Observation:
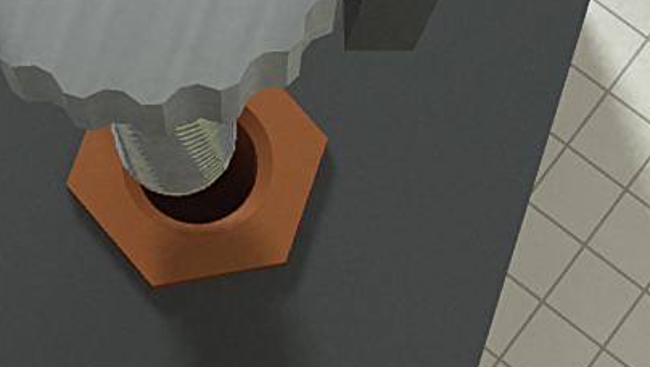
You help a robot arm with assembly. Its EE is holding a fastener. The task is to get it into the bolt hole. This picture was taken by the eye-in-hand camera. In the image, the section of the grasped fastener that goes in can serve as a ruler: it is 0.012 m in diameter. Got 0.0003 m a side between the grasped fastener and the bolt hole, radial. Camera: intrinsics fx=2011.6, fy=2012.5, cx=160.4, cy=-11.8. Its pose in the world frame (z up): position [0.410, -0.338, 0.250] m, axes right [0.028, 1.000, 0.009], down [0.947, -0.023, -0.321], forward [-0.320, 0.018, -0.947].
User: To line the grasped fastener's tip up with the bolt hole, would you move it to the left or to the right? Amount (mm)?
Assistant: Right, 2.3 mm

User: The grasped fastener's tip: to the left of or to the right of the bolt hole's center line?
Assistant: Left

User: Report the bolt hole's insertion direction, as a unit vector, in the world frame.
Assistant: [0.00, 0.00, -1.00]

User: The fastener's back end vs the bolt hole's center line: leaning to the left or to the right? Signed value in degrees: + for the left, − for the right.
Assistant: 2.7

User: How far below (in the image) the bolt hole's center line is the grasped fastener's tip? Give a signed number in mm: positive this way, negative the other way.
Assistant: -0.6

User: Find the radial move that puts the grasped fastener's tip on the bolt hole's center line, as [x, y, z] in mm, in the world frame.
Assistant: [0.7, 2.3, 0.0]

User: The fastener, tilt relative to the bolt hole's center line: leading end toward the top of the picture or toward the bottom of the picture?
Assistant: Up

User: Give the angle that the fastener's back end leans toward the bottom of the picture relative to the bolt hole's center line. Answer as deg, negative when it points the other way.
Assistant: 1.7
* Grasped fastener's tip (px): (176, 139)
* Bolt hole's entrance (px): (197, 161)
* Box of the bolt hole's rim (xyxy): [136, 102, 258, 221]
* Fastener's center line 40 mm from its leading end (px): (161, 30)
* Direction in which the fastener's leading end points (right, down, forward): [0.04, 0.29, 0.96]
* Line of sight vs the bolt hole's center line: 13.9 degrees
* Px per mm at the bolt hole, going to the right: 9.7

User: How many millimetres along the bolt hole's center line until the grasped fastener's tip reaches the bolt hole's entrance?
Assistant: Hard to tell from nearly end-on: probably 0 to 20 mm. A look from the side would help.
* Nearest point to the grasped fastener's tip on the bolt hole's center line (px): (199, 145)
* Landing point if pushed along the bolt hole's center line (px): (175, 155)
